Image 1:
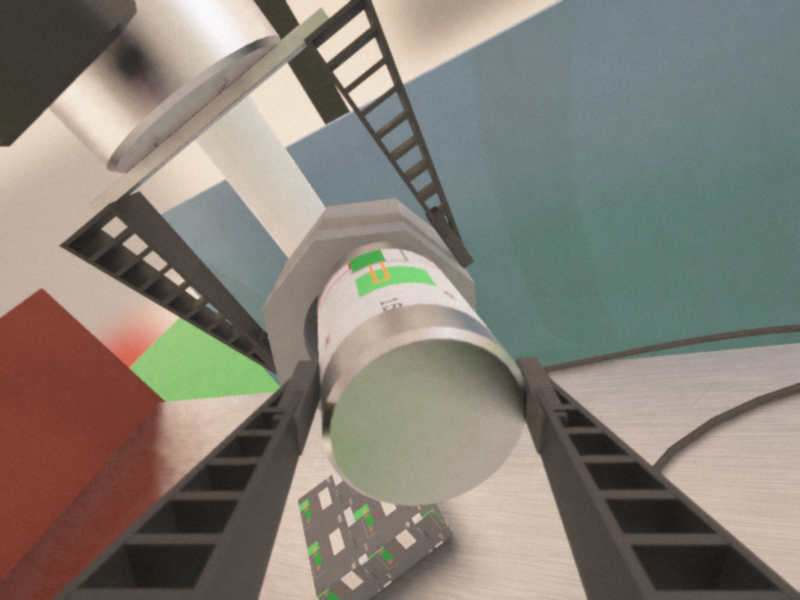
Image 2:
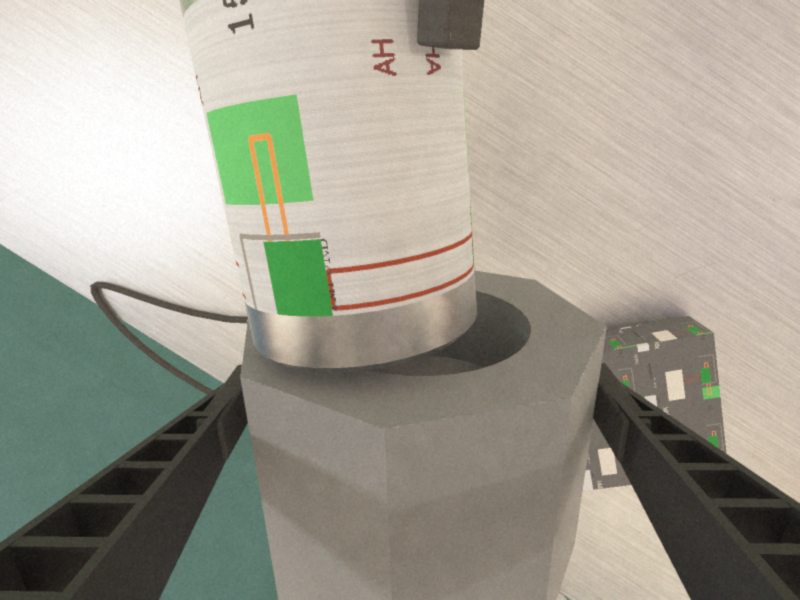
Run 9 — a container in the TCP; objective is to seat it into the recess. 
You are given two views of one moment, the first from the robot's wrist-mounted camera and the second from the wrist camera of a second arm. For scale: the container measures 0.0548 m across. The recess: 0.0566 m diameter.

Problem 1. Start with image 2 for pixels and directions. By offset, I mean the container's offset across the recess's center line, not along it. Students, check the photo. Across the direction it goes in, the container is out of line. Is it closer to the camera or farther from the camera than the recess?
Closer

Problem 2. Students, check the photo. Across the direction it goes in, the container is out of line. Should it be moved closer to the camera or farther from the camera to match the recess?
Farther

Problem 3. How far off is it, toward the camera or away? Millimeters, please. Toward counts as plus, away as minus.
+7.7 mm

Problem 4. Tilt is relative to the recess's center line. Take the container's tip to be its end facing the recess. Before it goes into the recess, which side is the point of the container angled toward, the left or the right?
It's angled toward the right.

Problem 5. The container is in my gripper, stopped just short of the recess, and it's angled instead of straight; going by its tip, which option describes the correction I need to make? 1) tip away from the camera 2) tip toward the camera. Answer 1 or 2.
1

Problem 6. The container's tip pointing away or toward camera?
toward

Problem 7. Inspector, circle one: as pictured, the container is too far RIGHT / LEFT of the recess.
Left
